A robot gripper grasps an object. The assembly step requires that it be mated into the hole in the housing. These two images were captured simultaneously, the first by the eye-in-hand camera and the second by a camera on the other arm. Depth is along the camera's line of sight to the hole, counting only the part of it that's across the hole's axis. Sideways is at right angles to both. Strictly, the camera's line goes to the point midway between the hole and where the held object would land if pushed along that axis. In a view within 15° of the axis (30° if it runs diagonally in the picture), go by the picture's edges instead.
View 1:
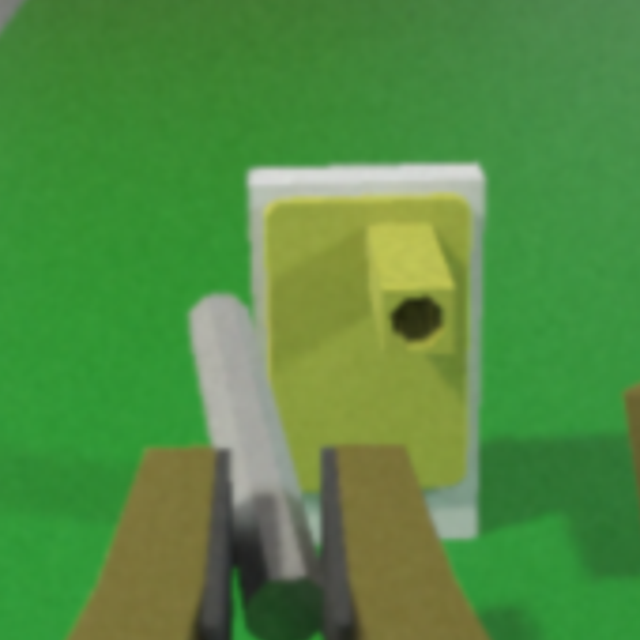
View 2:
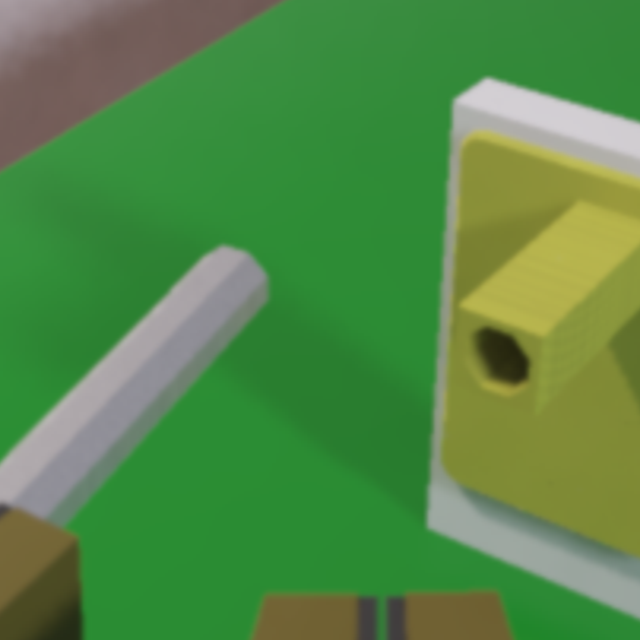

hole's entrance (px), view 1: [418, 322]
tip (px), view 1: [219, 321]
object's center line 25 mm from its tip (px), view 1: [239, 406]
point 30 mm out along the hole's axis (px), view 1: [442, 409]
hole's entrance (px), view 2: [496, 361]
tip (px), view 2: [235, 278]
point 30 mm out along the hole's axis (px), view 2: [357, 493]
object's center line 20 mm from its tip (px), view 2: [148, 371]
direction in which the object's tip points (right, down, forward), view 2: [0.38, -0.50, 0.78]
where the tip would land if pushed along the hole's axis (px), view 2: [284, 245]
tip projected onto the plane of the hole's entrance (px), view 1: [221, 296]

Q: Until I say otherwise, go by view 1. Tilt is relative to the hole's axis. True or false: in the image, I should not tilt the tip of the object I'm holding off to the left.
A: True

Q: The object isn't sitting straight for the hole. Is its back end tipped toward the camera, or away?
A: Away

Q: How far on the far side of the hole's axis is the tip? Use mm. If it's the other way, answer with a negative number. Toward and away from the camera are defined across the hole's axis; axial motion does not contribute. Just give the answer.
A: -7.4

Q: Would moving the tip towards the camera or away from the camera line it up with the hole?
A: away
